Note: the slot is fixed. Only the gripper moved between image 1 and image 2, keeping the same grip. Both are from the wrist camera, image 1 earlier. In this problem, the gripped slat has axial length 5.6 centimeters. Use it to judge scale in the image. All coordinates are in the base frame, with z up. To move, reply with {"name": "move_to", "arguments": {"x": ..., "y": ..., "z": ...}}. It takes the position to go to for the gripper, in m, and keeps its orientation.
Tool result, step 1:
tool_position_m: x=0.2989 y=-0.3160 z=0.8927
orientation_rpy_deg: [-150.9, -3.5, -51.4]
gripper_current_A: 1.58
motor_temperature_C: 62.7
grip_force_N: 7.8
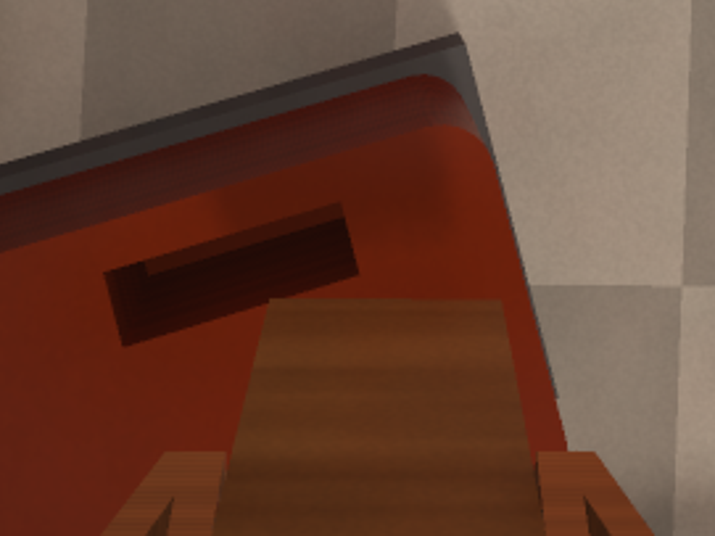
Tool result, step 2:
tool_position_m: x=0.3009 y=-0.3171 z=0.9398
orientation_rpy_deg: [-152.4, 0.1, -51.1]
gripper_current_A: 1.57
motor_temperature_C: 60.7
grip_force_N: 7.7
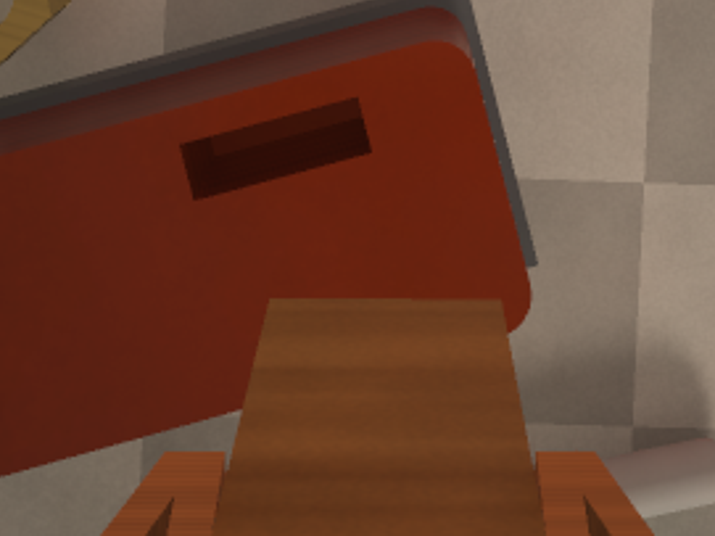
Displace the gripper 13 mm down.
{"name": "move_to", "arguments": {"x": 0.3009, "y": -0.3171, "z": 0.9268}}
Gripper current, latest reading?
1.57 A
